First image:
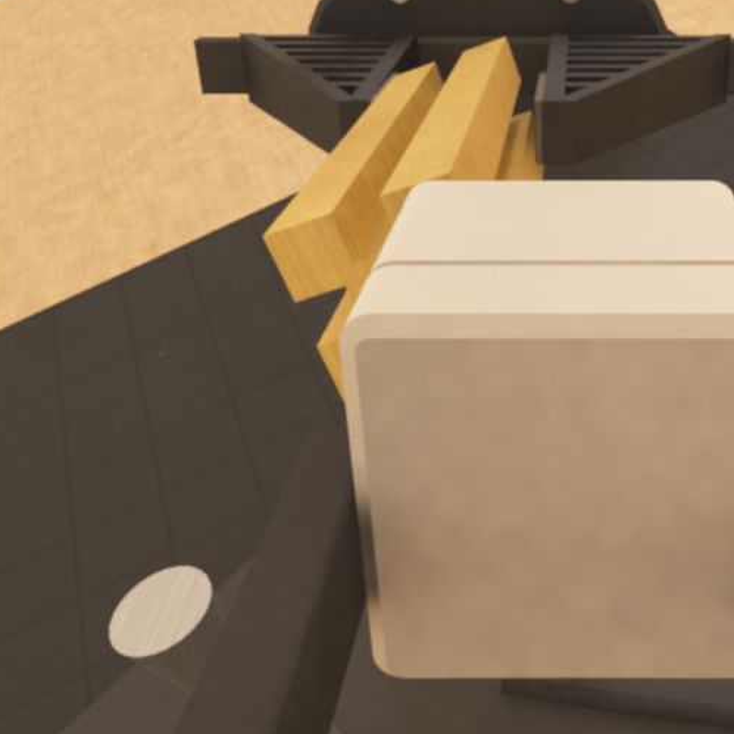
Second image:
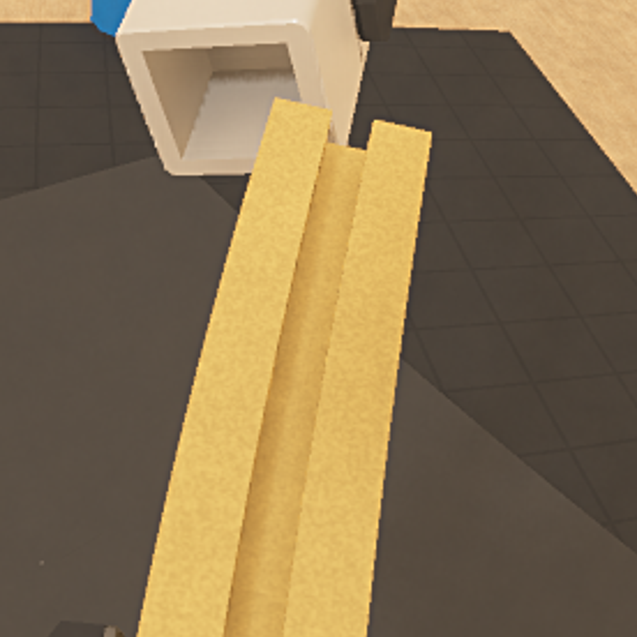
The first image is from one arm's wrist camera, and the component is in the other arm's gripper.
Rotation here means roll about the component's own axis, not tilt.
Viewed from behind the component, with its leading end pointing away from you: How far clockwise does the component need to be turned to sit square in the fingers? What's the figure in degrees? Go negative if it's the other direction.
-19

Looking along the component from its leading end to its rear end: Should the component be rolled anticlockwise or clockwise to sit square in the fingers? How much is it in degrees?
19 degrees clockwise

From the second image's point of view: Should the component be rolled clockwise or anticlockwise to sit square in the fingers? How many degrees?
19 degrees anticlockwise
